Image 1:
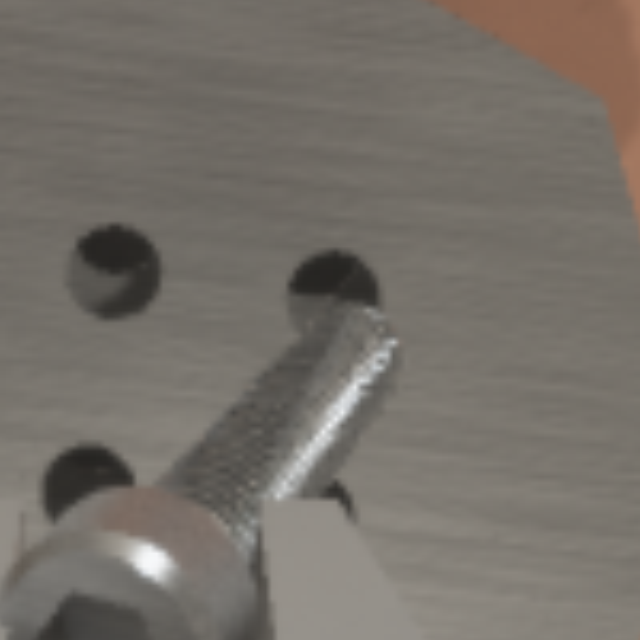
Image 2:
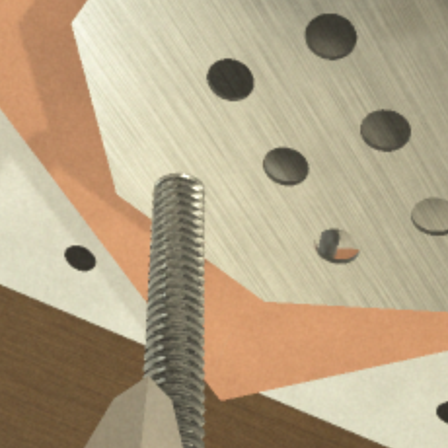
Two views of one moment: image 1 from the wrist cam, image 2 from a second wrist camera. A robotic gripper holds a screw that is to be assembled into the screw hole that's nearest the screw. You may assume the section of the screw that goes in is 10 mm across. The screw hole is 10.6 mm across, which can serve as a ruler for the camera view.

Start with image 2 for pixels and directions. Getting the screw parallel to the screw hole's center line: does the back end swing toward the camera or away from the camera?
toward

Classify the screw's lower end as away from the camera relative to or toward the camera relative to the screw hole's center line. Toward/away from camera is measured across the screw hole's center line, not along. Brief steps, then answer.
Image 2: tip at (179, 187), screw hole at (230, 80)
Image 1: tip at (355, 354), screw hole at (333, 298)
Let g be the gap along the axis, d the offset away from image 2's camera, and s the offset to the right in image 2
s ≈ -0.2 mm
In image 2 it looks 22.3 mm out along the axis: 0.54 g + 0.84 d = 22.3
In image 1 it looks 5.4 mm out along the axis: 0.26 g - 0.96 d + 0.11 s = 5.4
Solving: g = 35.2 mm, d = 3.9 mm
Final answer: away

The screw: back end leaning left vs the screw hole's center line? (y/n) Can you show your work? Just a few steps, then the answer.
Tip at (179, 187)
30 mm back along its center line: (175, 332)
If it were straight, that would be at (127, 298)
The difference has a component of 58.5 px right
At about 6.2 px/mm, that's 58.5 / 6.2 = 9.4 mm
Its back end leans asin(9.4 / 30) = 18° that way, so its tip points left
Final answer: no
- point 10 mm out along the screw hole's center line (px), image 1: (343, 321)
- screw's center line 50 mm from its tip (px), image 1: (181, 563)
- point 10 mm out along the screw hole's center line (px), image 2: (219, 103)
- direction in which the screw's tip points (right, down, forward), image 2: [0.02, -0.73, 0.68]
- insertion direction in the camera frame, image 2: [0.27, -0.52, 0.81]
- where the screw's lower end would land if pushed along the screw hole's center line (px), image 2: (223, 93)
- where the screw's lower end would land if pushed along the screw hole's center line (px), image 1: (317, 267)
